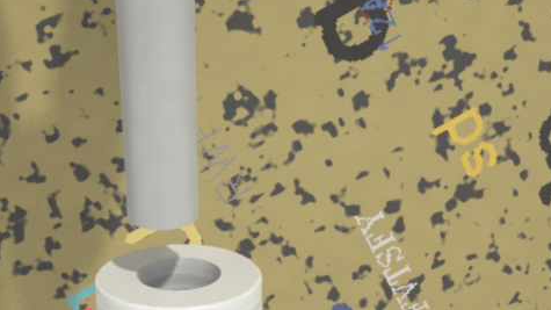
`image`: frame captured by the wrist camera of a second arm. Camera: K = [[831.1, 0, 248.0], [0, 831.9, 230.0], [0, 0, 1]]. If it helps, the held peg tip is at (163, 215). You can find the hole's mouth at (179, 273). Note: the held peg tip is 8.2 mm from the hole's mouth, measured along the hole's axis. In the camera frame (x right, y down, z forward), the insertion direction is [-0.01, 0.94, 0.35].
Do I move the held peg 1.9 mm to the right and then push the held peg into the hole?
Not yet. Tilt the held peg's back end 3° away from the viewer, pivoting on its leading end. Then make that move, and push it straight in.
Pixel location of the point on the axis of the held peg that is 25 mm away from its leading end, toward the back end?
(156, 19)
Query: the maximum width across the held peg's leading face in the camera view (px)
71 px
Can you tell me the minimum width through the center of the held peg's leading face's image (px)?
27 px
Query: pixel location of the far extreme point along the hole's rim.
(178, 257)
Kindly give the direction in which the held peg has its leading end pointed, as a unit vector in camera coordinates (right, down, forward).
[-0.01, 0.92, 0.40]
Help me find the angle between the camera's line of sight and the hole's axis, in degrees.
67°
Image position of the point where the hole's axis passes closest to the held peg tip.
(177, 215)
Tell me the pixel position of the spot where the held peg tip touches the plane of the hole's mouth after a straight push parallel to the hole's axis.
(164, 274)
